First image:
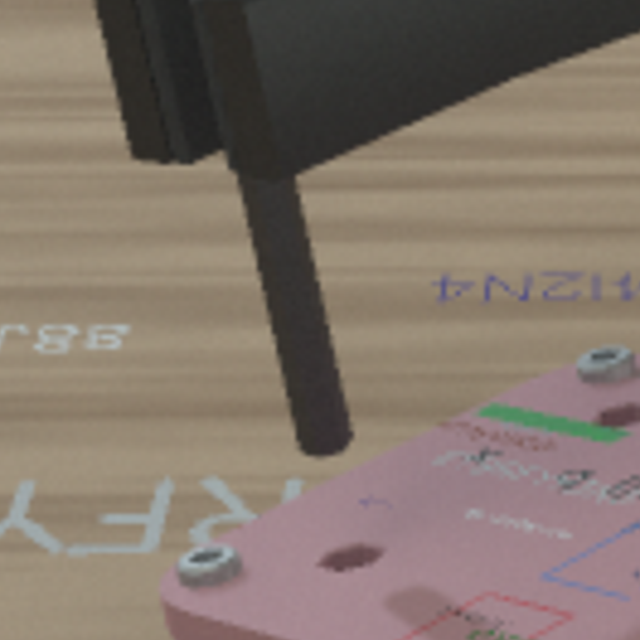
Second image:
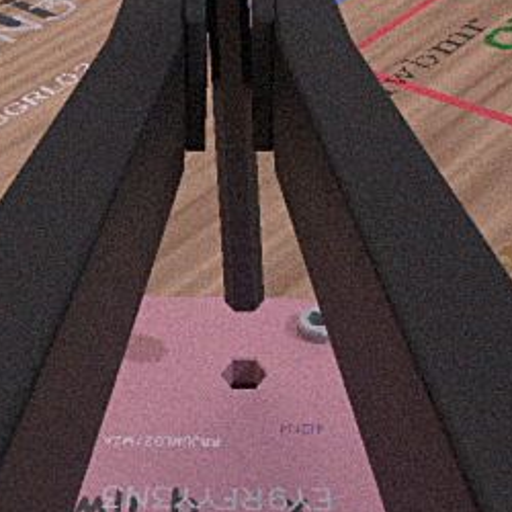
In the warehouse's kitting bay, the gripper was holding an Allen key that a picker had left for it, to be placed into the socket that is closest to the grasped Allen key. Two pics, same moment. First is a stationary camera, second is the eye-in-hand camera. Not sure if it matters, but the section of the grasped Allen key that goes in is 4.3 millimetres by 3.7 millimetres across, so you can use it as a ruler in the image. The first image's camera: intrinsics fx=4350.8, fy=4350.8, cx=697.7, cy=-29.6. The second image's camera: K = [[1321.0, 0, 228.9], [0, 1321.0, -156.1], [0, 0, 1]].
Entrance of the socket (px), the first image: (351, 556)
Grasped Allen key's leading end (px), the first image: (327, 447)
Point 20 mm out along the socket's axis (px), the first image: (302, 312)
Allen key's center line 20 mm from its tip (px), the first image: (273, 208)
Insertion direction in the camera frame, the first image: [0.16, 0.95, 0.26]
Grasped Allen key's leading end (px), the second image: (244, 303)
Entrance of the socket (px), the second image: (243, 372)
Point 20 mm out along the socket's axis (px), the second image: (244, 216)
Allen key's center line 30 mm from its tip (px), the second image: (230, 44)
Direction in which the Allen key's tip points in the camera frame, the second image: [0.05, 0.96, 0.26]
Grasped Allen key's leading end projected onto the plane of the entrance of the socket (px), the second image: (244, 371)
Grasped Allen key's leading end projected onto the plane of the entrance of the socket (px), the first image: (349, 557)
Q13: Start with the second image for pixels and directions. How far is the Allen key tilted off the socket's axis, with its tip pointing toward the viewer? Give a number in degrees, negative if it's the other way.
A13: 4
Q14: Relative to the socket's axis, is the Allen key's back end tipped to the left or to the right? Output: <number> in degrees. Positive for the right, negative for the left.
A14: -3
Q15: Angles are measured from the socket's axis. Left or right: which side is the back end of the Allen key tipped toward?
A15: Left
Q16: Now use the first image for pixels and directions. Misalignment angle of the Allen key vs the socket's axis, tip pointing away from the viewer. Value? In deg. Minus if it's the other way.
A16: 5
